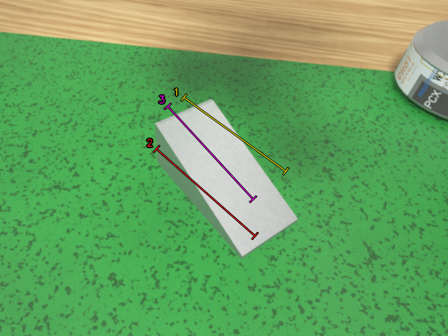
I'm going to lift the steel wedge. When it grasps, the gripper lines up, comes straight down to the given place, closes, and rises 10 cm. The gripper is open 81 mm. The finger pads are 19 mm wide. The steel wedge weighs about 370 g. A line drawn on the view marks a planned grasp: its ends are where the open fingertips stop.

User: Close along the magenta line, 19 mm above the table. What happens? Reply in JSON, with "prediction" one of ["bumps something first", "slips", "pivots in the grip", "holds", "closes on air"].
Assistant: {"prediction": "slips"}
